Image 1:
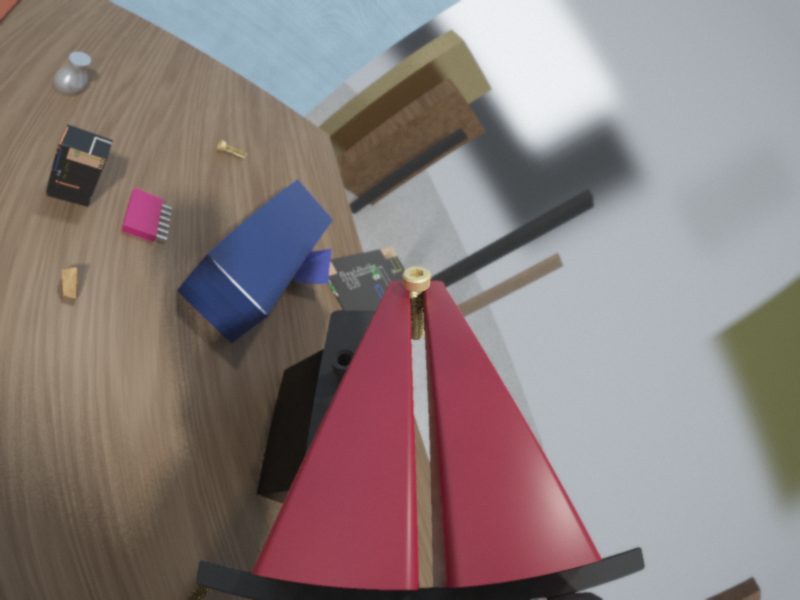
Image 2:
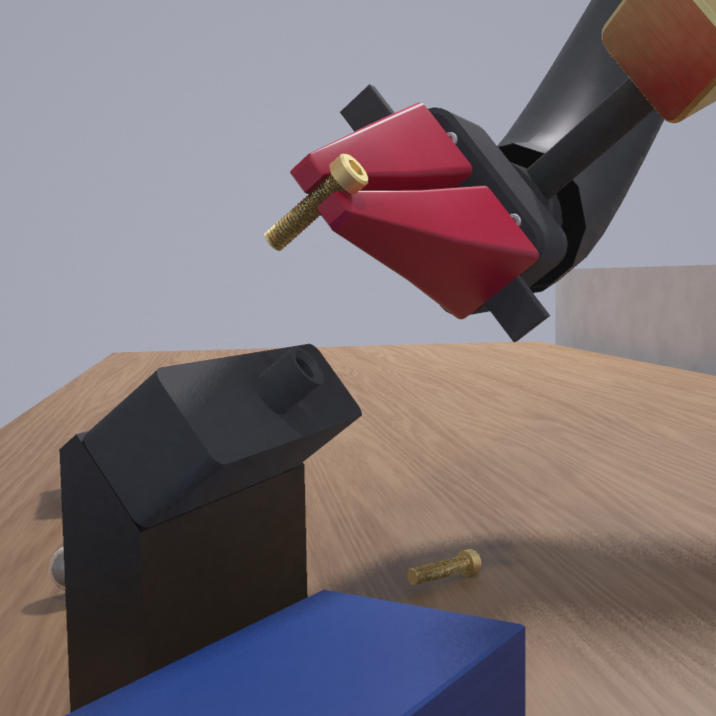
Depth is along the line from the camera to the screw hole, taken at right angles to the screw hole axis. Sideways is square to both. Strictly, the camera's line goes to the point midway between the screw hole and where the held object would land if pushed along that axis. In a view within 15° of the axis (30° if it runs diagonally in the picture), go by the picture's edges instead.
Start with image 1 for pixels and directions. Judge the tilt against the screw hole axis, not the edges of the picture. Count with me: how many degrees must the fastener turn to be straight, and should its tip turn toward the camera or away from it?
4 degrees, away from the camera.
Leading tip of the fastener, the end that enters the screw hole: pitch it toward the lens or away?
Away
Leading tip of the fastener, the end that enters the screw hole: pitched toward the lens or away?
Toward the lens
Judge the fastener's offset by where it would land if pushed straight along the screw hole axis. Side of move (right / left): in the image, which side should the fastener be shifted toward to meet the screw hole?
Left
